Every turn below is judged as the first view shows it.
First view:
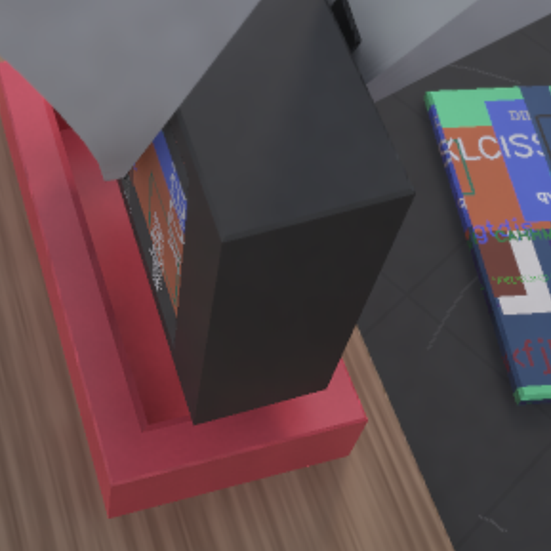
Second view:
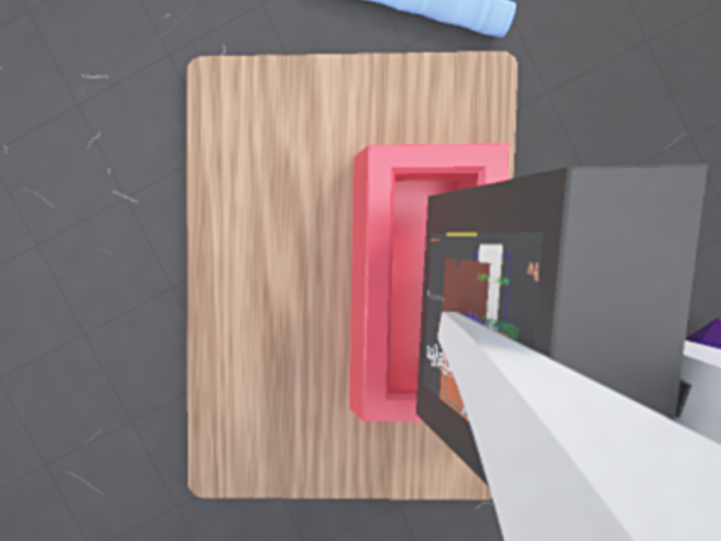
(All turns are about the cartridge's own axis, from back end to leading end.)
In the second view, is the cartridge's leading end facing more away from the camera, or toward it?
Away
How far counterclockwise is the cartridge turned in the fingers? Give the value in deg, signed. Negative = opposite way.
0
